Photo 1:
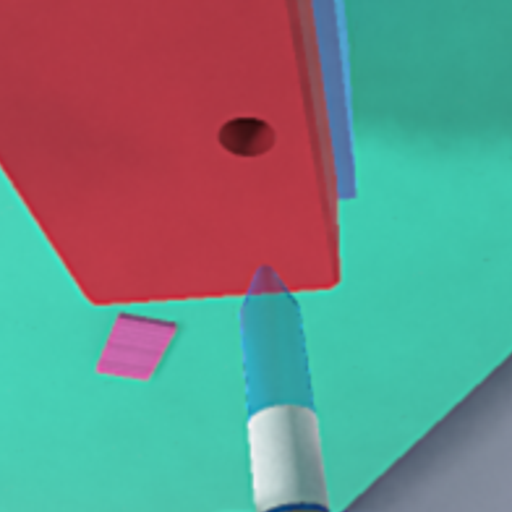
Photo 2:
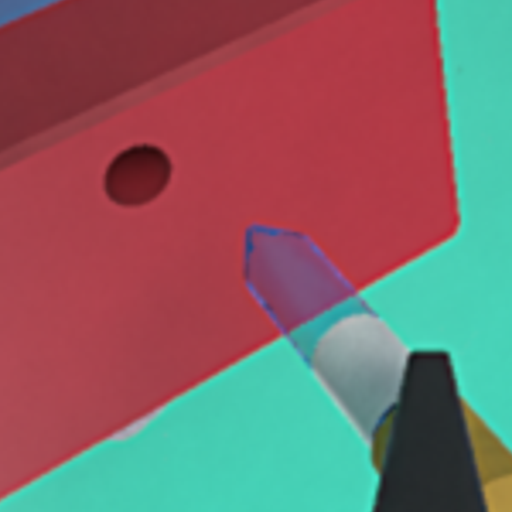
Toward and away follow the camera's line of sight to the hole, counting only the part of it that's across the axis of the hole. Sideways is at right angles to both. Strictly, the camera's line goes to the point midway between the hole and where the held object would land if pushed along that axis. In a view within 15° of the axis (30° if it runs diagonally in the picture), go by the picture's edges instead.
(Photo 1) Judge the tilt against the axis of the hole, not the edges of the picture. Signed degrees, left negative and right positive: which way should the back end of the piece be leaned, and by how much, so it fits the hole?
-6.2°
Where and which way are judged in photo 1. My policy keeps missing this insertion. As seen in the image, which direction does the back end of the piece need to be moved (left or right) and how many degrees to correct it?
Left, 6.2 degrees
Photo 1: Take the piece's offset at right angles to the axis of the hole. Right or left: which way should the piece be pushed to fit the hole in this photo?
It should be pushed to the left.
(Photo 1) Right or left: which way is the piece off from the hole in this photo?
It's off to the right.
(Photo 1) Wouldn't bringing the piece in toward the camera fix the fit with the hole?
Yes
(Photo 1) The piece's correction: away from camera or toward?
Toward the camera.
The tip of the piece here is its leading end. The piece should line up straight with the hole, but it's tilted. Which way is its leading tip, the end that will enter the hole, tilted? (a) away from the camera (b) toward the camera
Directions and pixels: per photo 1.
a
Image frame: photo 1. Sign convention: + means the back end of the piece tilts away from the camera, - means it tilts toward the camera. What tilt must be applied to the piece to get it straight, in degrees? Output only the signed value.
+5.1
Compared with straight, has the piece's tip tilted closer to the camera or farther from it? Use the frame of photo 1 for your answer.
Farther from the camera.
